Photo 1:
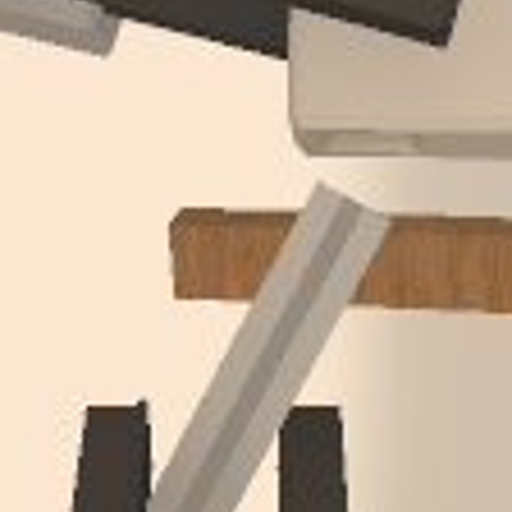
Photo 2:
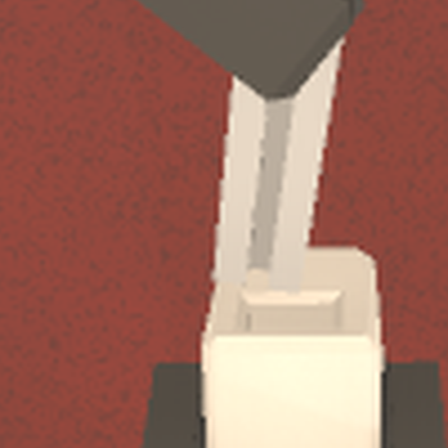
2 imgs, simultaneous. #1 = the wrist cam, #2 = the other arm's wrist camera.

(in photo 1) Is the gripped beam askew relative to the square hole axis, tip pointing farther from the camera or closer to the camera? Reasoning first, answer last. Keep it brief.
If it were straight, the gripped beam would be seen about 81° from end-on
It's seen about 90° from end-on
Its rear end leans 90 - 81 = 9° farther from the camera, so its tip points closer to the camera
Answer: Closer
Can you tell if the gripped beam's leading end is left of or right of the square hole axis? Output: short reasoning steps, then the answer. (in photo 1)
Tip at (353, 200), square hole at (371, 143)
Gap along the axis ≈ 7.6 mm
Pushed straight in, it lands at (354, 138)
Its miss has a component of 17.3 px left
Scale that way ≈ 8.05 px/mm
Offset = 17.3 / 8.05 = 2.1 mm
Answer: Left
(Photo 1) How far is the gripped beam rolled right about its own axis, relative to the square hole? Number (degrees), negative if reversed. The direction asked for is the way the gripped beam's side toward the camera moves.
4
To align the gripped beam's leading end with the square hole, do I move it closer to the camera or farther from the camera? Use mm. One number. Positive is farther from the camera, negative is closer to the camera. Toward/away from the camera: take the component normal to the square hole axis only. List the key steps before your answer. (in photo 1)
Photo 1: tip at (353, 200), square hole at (371, 143)
Photo 2: tip at (262, 255), square hole at (289, 310)
Let g be the gap along the axis, d the offset away from photo 1's camera, and s the offset to the right in photo 1
s ≈ -2.1 mm
In photo 1 it looks 6.9 mm out along the axis: 0.98 g + 0.19 d = 6.9
In photo 2 it looks -3.1 mm across the axis (right is positive): 1.0 d + 0.04 s = -3.1
Solving: g = 7.6 mm, d = -3.0 mm
Answer: 3.0
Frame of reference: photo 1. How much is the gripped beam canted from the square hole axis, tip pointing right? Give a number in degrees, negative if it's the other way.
28
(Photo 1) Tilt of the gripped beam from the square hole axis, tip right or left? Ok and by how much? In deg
Right, 28°
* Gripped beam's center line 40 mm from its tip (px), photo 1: (201, 483)
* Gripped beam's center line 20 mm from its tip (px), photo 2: (279, 128)
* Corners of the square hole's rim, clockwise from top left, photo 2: (248, 295), (332, 294), (332, 325), (243, 326)
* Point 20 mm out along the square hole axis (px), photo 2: (286, 147)
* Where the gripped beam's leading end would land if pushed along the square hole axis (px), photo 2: (263, 316)
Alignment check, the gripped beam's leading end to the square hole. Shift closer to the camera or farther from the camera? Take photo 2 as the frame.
Farther
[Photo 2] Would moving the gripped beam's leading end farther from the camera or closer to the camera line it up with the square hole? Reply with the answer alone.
Farther
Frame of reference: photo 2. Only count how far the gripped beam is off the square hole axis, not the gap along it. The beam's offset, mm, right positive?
-3.1 mm
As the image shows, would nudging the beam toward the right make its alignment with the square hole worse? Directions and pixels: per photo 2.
No
